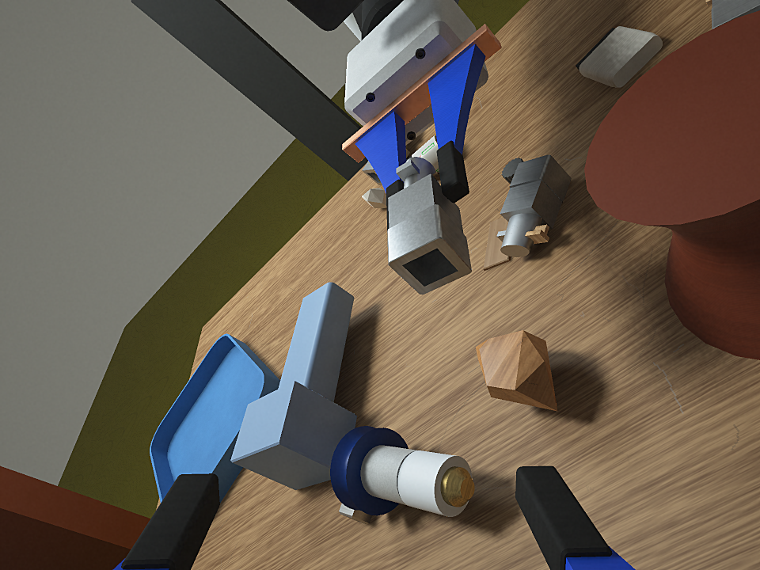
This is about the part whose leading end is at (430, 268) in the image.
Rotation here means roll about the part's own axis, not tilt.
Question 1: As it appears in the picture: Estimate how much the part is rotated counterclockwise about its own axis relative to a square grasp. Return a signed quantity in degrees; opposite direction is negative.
-7.2
